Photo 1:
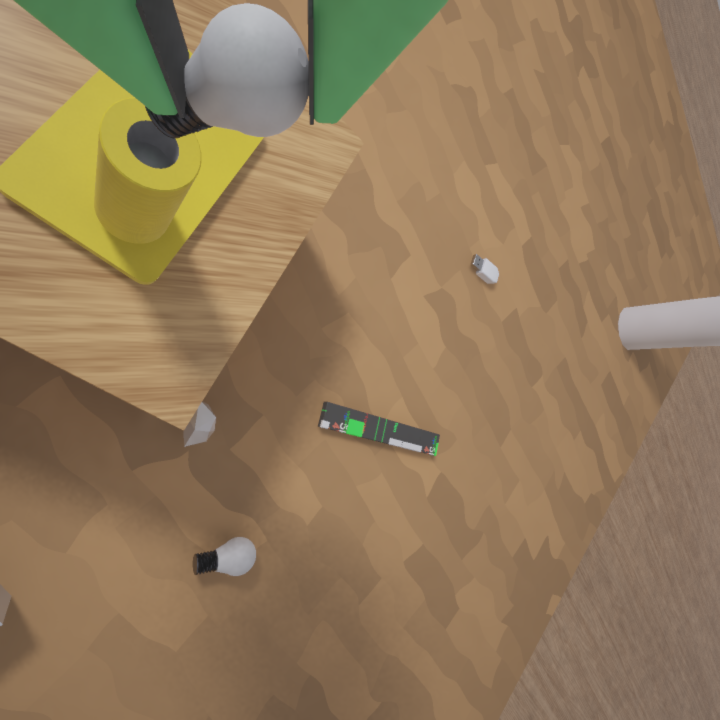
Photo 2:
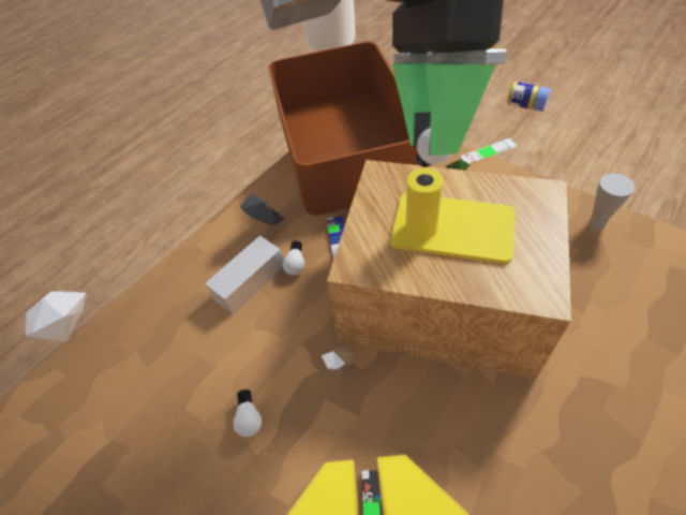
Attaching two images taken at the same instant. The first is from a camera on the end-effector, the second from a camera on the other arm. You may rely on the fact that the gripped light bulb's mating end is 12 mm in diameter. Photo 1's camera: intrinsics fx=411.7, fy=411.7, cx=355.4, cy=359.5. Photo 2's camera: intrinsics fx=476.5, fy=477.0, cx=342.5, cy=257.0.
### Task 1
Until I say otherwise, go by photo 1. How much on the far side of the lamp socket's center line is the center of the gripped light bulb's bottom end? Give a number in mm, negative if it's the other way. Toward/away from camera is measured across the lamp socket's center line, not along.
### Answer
-1.4
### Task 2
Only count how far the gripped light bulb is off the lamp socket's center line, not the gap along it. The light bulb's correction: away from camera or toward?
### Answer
Away from the camera.
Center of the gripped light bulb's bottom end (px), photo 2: [424, 159]
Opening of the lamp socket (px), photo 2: [424, 179]
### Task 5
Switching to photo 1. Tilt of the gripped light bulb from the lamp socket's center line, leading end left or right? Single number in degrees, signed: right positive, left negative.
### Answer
-31.0
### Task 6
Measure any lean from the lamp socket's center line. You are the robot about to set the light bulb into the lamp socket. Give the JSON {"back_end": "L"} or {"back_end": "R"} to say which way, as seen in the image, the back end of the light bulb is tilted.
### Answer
{"back_end": "R"}
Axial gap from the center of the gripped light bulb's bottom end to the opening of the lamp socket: 18.7 mm
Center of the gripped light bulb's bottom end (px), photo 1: [164, 110]
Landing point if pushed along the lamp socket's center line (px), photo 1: [152, 149]
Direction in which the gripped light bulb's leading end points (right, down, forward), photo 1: [-0.91, 0.03, 0.41]
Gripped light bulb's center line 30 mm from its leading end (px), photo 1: [274, 68]
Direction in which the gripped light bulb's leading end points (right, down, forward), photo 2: [-0.09, 0.12, 0.99]
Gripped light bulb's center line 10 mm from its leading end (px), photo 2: [428, 154]
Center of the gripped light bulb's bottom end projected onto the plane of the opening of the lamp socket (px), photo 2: [422, 180]
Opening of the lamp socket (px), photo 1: [153, 144]
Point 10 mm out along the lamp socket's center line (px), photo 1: [159, 125]
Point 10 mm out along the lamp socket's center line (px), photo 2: [425, 169]
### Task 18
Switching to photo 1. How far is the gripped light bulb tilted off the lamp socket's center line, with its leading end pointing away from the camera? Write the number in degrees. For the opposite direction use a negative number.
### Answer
-8.6
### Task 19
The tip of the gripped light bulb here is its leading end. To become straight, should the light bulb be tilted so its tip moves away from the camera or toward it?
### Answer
It should be tilted so its tip moves away from the camera.
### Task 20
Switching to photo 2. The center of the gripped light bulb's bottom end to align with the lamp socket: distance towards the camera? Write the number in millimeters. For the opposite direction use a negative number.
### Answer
-0.3
